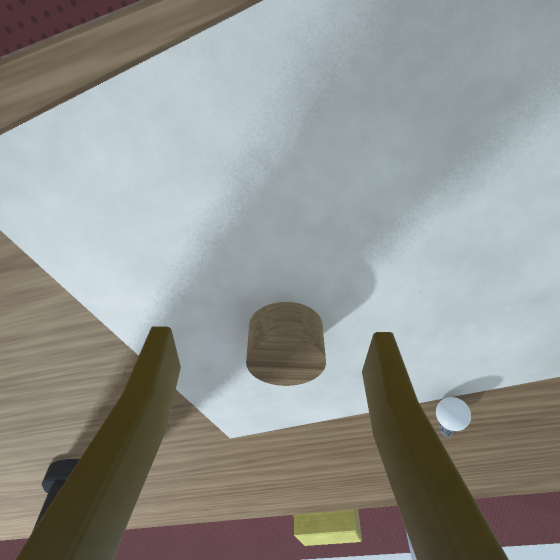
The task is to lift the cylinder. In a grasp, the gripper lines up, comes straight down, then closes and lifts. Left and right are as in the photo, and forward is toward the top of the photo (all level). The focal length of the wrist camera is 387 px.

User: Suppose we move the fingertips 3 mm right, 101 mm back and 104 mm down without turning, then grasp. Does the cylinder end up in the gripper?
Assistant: No

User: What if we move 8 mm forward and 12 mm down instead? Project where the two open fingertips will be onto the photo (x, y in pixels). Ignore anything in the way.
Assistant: (179, 301) and (365, 306)

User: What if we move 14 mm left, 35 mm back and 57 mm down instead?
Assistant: (184, 296) and (307, 299)

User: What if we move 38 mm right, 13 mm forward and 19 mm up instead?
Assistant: (304, 378) and (538, 383)

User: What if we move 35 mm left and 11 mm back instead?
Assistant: (75, 369) and (255, 373)

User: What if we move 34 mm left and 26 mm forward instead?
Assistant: (31, 289) and (255, 295)

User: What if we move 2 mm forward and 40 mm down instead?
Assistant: (197, 260) and (351, 264)

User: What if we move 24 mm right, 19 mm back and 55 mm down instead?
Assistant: (263, 275) and (394, 278)
